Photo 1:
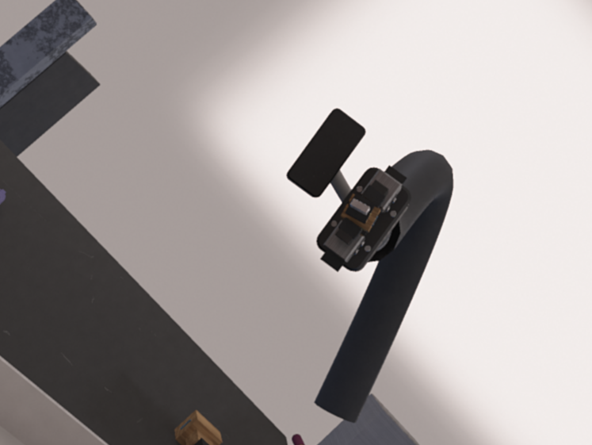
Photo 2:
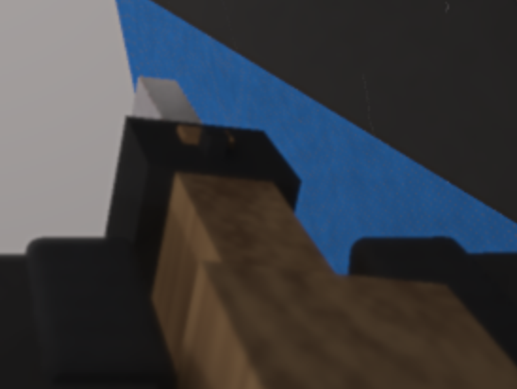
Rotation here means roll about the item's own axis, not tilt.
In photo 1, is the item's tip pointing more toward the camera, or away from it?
Toward
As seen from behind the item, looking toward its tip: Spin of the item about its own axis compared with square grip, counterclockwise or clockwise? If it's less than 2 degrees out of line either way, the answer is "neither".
Clockwise
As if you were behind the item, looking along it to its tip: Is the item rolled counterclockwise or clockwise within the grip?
Clockwise
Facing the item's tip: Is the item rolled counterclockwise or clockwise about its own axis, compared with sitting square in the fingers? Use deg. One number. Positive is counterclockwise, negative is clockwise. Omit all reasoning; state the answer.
7
